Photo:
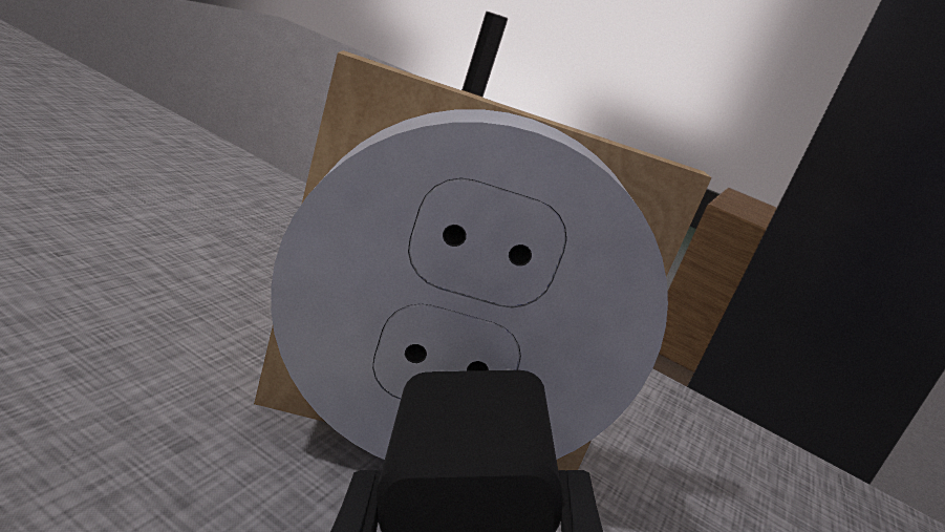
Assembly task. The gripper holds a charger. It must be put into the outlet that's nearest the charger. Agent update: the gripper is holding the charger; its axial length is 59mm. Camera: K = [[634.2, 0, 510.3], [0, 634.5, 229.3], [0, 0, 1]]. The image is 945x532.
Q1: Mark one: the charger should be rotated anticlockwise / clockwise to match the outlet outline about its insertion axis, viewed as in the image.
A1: clockwise
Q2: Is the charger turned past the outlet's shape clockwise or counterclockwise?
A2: counterclockwise
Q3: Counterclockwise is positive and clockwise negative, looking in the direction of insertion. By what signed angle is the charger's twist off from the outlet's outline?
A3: +19°
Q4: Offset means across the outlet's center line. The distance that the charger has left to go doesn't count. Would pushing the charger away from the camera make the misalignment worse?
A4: Yes
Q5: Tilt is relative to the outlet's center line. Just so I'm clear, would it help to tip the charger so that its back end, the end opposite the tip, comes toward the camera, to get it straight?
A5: No
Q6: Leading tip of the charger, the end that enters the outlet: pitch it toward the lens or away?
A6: Toward the lens
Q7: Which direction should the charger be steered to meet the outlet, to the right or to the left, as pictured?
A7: It should be steered to the left.
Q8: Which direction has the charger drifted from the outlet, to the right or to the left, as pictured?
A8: It has drifted to the right.
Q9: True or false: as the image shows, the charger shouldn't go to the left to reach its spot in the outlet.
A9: False
